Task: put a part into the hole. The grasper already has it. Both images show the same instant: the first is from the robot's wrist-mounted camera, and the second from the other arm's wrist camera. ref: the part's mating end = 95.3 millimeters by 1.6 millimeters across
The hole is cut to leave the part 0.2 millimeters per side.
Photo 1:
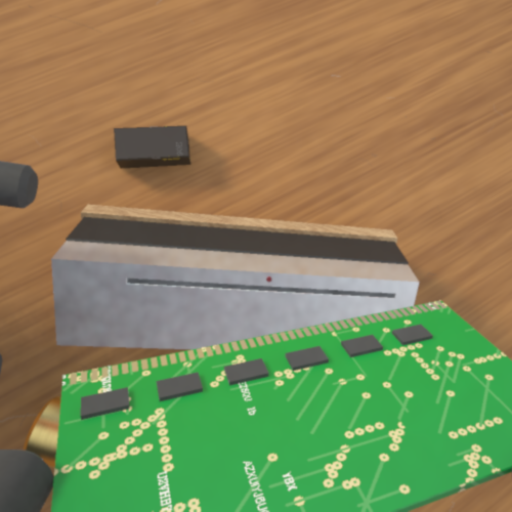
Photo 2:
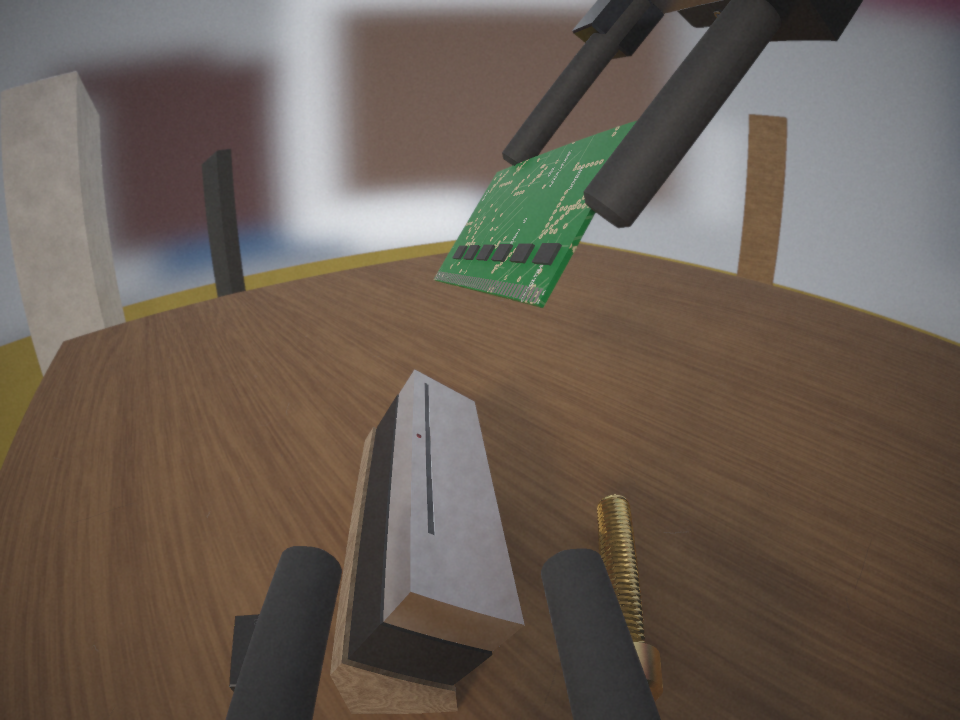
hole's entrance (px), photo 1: (268, 288)
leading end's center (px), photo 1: (279, 334)
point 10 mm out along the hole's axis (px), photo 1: (269, 303)
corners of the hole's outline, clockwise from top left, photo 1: (133, 278), (390, 293), (389, 298), (133, 283)
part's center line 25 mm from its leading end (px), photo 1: (316, 400)
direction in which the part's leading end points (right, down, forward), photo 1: [-0.40, -0.38, 0.83]
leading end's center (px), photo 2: (471, 289)
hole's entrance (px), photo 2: (428, 440)
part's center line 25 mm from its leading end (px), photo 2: (510, 222)
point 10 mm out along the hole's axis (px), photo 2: (442, 420)
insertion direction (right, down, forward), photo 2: [-0.55, 0.79, 0.28]
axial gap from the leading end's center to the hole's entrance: 55 mm
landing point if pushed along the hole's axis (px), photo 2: (386, 421)
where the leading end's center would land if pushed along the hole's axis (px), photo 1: (271, 245)
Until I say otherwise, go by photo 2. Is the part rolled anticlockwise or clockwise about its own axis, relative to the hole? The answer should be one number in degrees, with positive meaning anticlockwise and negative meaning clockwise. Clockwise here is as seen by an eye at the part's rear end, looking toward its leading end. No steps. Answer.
+6
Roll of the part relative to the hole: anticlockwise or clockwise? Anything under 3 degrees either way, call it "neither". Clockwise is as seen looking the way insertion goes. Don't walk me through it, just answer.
anticlockwise
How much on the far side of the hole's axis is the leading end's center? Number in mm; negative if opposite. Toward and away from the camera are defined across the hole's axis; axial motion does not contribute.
-5
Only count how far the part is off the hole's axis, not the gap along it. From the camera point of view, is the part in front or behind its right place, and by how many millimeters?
In front, 5 mm
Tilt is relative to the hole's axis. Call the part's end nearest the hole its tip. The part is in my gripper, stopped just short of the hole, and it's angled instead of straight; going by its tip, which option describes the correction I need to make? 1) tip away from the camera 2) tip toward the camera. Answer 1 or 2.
1
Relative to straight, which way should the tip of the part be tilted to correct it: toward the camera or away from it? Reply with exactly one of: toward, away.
away
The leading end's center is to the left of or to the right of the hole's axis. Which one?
left
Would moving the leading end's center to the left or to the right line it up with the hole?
right
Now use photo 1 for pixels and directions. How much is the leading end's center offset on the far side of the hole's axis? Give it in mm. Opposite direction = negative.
-17
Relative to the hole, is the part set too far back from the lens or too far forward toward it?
Too far forward toward the lens, 17 mm.
